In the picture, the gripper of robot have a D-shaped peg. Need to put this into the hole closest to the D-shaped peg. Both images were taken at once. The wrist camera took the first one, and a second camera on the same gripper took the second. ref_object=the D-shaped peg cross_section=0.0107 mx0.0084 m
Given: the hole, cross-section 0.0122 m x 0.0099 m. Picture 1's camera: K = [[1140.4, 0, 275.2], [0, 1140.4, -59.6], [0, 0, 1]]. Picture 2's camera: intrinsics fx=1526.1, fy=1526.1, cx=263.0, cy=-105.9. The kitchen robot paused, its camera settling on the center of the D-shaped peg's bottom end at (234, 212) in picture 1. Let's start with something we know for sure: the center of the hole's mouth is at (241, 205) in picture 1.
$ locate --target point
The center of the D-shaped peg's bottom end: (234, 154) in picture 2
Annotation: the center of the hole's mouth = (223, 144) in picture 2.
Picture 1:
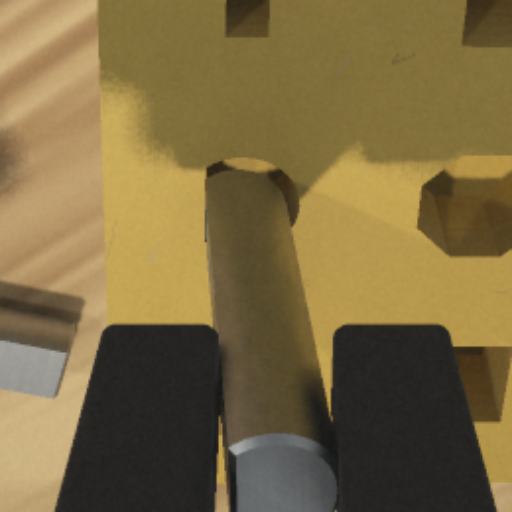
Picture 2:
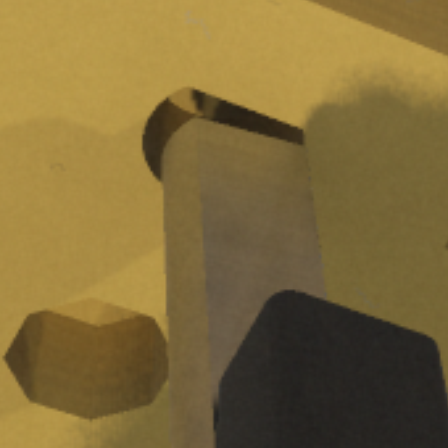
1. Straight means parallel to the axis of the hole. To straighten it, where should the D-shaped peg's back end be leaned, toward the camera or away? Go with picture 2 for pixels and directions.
It should be leaned toward the camera.

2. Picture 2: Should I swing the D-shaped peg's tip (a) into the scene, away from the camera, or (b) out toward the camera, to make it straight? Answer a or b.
a

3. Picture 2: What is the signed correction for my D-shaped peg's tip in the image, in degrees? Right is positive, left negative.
3°

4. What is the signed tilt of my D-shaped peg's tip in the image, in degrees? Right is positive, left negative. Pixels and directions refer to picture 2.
-3°

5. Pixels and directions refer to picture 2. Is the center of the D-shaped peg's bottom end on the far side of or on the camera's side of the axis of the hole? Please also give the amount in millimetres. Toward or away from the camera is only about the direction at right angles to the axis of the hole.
0.4 mm to the camera's side

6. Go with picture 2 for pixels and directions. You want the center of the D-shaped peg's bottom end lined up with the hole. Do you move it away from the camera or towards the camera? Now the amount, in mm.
0.4 mm away

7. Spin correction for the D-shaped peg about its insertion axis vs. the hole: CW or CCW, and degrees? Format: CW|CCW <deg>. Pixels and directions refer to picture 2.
CW 2

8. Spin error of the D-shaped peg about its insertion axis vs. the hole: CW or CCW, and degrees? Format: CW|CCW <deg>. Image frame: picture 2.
CCW 2
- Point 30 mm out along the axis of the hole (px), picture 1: (244, 441)
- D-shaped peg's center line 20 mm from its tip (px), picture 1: (251, 342)
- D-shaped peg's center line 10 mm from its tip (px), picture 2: (243, 260)
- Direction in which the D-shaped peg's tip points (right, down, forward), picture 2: [-0.08, -0.59, 0.80]
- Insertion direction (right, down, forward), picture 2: [-0.03, -0.51, 0.86]
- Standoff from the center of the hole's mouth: 1.7 mm
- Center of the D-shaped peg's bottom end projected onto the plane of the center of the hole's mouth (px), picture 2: (233, 139)
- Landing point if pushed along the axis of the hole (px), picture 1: (234, 201)
